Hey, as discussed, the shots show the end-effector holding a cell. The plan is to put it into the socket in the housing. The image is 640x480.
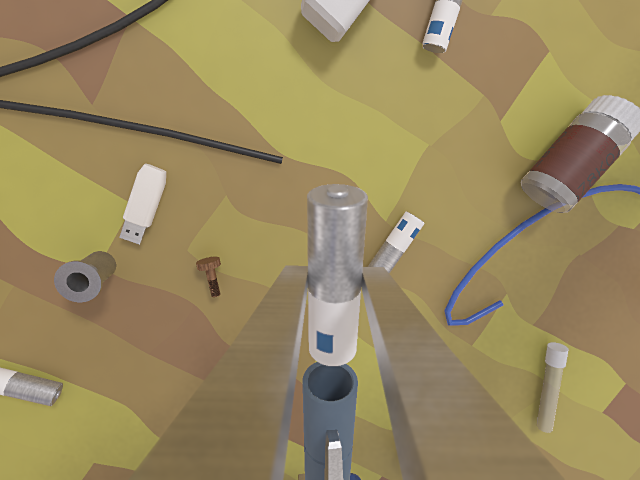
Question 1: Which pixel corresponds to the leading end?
(332, 348)
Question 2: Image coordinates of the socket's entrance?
(330, 380)
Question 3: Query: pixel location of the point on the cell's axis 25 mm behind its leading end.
(334, 280)
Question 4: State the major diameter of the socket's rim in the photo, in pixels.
45
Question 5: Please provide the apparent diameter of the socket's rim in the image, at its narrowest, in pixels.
37
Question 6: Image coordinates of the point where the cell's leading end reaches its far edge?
(333, 331)
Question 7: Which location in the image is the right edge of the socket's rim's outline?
(352, 381)
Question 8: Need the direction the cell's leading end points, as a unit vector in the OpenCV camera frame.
[-0.01, 0.86, 0.50]
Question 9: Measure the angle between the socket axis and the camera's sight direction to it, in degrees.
39
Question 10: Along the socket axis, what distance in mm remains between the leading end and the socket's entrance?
22 mm
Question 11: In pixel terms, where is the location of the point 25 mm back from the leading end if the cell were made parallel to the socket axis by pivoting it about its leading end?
(334, 280)
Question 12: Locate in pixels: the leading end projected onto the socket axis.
(331, 333)
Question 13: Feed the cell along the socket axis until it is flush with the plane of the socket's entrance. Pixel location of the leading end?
(331, 395)
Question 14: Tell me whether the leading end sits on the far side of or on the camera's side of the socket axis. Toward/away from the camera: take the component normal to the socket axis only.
camera's side
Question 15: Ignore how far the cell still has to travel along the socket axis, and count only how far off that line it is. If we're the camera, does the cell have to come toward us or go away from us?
away from us
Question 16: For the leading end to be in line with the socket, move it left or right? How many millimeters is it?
0 mm
